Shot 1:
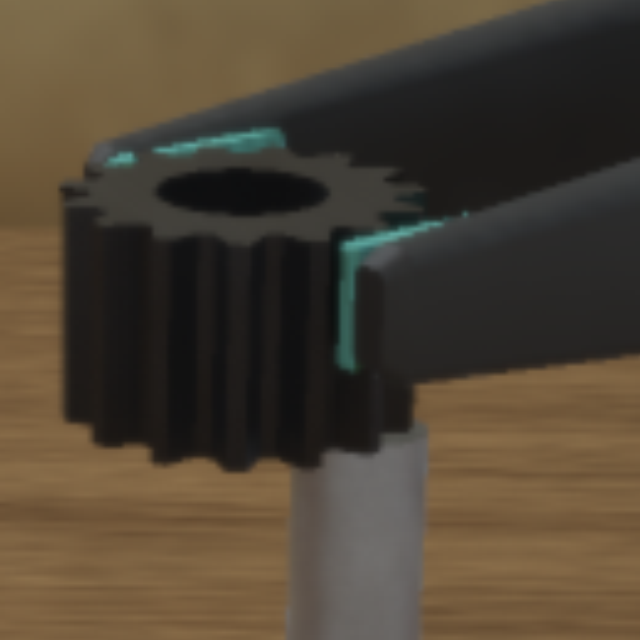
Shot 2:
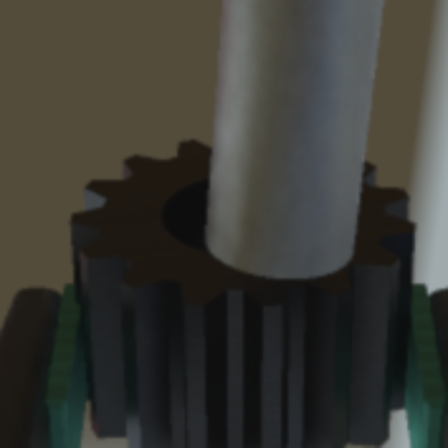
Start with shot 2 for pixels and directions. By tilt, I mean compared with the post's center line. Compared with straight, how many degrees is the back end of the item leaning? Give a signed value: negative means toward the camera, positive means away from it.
+4°

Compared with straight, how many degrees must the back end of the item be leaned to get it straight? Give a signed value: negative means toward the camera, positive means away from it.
-4°

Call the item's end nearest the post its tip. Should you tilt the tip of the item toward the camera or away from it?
away

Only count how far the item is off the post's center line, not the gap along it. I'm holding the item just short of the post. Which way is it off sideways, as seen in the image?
Left.

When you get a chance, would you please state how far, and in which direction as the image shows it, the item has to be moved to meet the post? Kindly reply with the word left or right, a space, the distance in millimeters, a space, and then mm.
right 3.2 mm

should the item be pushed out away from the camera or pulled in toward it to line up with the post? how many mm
pulled in toward the camera, 11.3 mm

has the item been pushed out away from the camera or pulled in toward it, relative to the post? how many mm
pushed out away from the camera, 11.3 mm

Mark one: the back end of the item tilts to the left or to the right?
right

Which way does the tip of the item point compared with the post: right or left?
Left
